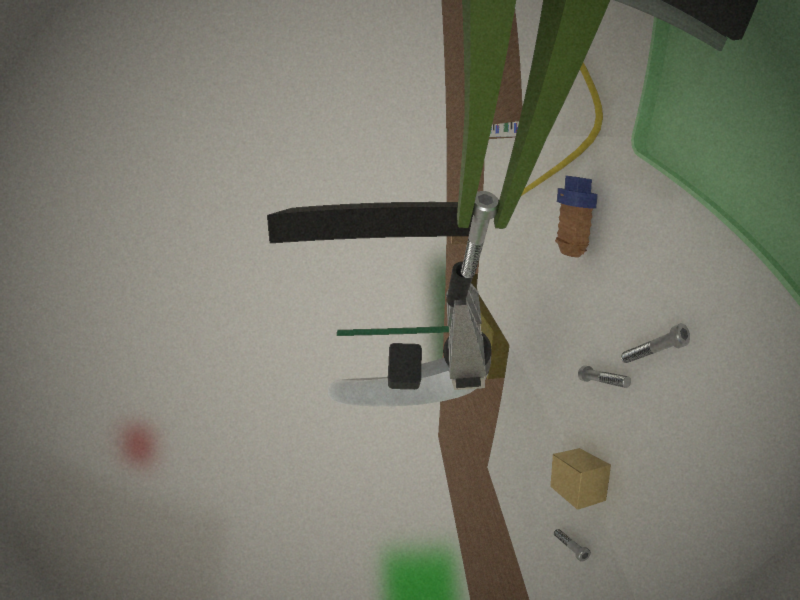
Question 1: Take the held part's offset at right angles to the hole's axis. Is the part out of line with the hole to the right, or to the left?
right

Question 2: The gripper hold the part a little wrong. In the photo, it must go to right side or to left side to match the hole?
Left side

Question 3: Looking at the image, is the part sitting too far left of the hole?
No

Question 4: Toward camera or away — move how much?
8 mm away from the camera.

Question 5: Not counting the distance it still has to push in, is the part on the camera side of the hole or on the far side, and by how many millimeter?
On the camera side, 8 mm.

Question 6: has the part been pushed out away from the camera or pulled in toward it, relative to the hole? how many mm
pulled in toward the camera, 8 mm
